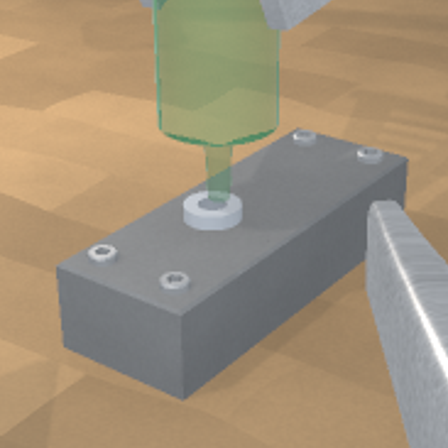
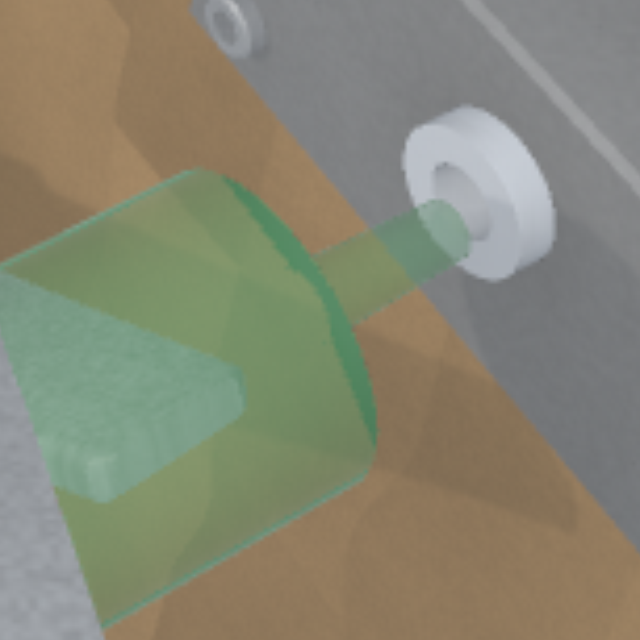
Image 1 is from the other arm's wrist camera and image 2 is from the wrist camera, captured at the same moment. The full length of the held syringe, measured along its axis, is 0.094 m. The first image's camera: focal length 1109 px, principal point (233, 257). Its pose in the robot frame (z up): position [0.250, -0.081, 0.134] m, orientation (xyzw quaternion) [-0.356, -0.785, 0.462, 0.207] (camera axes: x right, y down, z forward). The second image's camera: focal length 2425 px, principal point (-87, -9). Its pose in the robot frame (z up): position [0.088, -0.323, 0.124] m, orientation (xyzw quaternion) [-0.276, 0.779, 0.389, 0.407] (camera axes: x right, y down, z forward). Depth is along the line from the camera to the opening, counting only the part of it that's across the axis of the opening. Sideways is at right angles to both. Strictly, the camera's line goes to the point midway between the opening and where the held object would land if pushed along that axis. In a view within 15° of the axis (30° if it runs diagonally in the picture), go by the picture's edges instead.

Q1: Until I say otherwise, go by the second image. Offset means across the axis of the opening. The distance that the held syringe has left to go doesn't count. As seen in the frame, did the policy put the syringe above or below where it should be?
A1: Below
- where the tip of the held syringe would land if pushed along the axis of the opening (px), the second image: (465, 219)
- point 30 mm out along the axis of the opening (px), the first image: (209, 37)
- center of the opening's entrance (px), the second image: (461, 202)
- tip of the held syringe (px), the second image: (449, 228)
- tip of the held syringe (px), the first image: (219, 197)
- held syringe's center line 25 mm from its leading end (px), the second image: (105, 413)
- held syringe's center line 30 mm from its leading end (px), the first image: (217, 29)
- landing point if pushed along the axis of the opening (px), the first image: (219, 203)
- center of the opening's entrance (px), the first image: (212, 203)
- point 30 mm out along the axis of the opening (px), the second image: (44, 425)
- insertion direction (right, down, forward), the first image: [0.01, 0.87, 0.49]
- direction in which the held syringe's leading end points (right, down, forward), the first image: [0.01, 0.87, 0.49]
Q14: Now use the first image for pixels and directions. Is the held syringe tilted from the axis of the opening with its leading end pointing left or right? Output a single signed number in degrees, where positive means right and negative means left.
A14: 0
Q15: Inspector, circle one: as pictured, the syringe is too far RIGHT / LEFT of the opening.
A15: Right
